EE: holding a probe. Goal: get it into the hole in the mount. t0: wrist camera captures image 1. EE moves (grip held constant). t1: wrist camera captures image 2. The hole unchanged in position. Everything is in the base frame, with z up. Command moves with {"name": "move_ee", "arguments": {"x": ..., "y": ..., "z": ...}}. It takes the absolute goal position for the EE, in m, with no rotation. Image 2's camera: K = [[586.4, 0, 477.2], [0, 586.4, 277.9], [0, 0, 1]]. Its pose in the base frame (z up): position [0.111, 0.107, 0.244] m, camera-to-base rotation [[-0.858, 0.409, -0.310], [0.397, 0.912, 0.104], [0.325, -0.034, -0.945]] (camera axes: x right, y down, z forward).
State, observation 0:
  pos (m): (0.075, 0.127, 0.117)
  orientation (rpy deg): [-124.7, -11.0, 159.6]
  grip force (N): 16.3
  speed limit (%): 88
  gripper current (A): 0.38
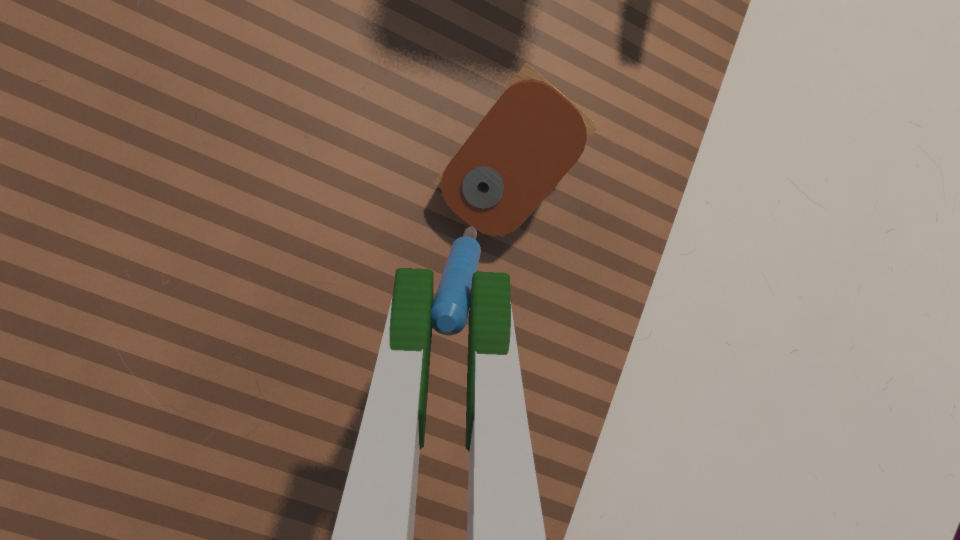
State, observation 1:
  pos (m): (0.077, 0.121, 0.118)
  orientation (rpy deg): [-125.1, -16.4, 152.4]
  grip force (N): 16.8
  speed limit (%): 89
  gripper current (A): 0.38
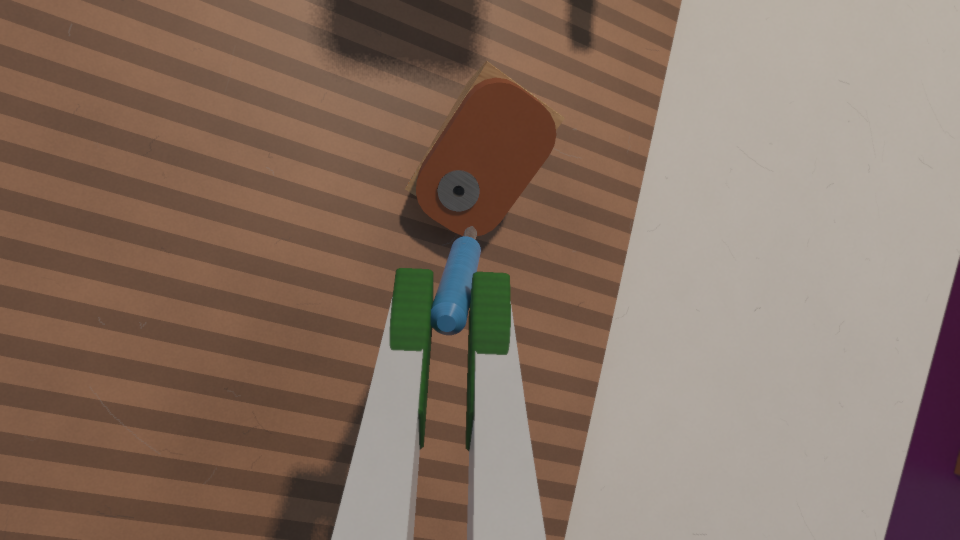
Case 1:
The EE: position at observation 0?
(0.075, 0.127, 0.117)

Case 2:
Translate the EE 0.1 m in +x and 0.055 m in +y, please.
{"name": "move_ee", "arguments": {"x": 0.177, "y": 0.176, "z": 0.118}}

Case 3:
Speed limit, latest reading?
89%

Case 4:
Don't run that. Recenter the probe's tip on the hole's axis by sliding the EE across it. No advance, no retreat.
{"name": "move_ee", "arguments": {"x": 0.080, "y": 0.119, "z": 0.117}}
